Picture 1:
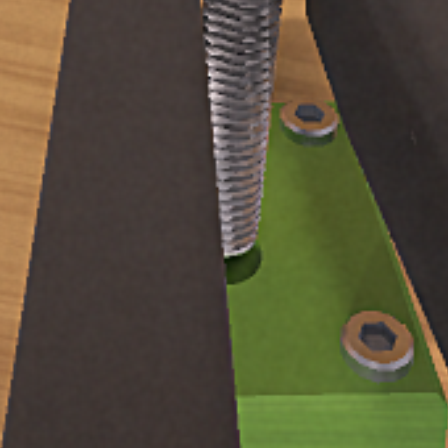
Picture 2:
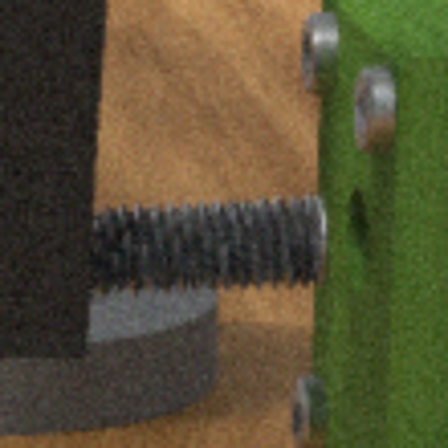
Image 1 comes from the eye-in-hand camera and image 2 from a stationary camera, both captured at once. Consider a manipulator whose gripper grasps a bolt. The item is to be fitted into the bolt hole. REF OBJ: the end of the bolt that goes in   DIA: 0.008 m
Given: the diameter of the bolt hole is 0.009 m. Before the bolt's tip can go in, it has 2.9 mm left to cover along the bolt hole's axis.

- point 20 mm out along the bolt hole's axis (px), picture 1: x=223, y=102
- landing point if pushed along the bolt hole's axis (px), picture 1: x=219, y=251
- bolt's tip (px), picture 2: x=322, y=241
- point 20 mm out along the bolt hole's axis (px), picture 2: x=119, y=245
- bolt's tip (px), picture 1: x=220, y=230
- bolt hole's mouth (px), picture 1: x=219, y=251
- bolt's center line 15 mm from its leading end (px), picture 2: x=142, y=249
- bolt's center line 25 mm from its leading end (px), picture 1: x=239, y=31
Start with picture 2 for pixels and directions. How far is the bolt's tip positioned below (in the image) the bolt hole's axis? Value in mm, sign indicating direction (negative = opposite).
0.0
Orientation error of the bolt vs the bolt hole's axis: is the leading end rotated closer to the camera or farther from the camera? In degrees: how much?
closer, 4°
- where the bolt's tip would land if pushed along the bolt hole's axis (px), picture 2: x=357, y=240
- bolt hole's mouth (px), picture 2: x=357, y=240
